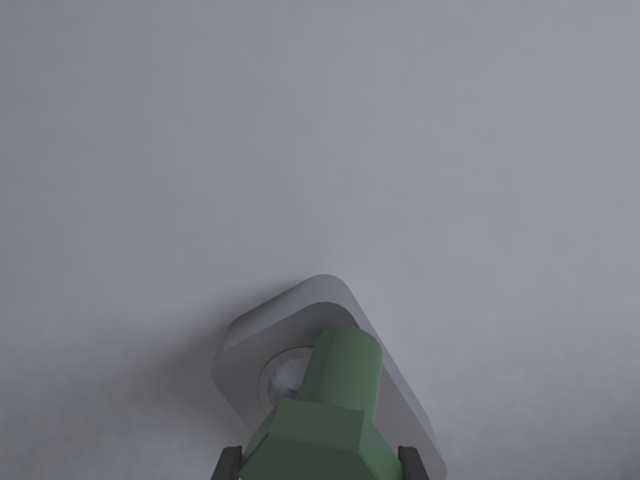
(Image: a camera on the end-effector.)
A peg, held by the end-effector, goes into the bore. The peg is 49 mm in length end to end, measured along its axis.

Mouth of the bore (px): [306, 391]
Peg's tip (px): [348, 352]
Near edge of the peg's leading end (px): [347, 325]
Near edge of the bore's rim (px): [304, 357]
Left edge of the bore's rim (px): [267, 392]
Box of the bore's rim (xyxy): [267, 357, 344, 423]
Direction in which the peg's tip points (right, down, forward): [0.23, -0.46, 0.86]
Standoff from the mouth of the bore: 4.8 mm
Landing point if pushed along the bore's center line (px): [347, 345]
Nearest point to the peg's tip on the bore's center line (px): [305, 399]
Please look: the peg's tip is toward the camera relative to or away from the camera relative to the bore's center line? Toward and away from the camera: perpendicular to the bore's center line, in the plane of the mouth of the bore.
Toward
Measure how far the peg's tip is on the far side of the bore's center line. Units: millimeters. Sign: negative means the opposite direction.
-19.0
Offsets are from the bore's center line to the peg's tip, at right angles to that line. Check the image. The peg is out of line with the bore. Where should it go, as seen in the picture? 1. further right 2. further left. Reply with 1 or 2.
2
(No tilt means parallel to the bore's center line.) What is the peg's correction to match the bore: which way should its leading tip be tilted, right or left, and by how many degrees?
Left, 13 degrees
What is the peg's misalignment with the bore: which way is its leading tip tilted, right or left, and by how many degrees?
Right, 13 degrees
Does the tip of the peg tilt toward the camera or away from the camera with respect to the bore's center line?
Toward
